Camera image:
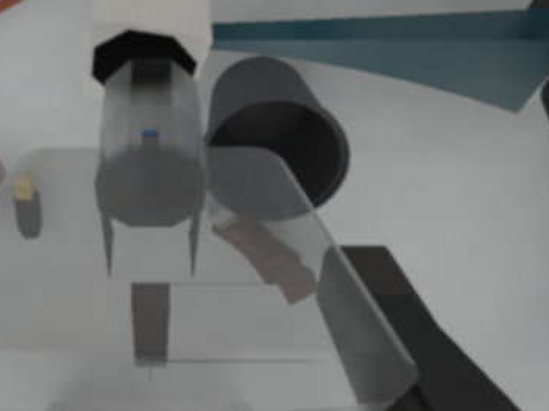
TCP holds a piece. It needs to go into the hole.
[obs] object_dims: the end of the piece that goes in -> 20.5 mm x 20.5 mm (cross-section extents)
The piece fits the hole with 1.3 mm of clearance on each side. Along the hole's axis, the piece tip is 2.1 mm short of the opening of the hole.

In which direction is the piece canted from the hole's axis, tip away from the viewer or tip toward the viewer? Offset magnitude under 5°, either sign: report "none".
Away

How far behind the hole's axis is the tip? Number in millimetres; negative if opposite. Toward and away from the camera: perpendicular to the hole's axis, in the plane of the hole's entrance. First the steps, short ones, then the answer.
Tip at (151, 92), hole at (143, 69)
Gap along the axis ≈ 2.1 mm
Pushed straight in, it lands at (151, 85)
Its miss has a component of 15.3 px away from the viewer
Scale that way ≈ 2.9 px/mm
Offset = 15.3 / 2.9 = 5.3 mm
Final answer: 5.3

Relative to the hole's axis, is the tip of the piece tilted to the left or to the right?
Left

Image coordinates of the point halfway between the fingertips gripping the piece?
(153, 273)

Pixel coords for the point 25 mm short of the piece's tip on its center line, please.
(151, 175)

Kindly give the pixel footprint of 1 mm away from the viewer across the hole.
3.0

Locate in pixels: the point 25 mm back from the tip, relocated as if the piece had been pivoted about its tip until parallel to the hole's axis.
(144, 187)

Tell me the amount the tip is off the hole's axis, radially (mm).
5.8 mm

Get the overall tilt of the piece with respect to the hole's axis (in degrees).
10°
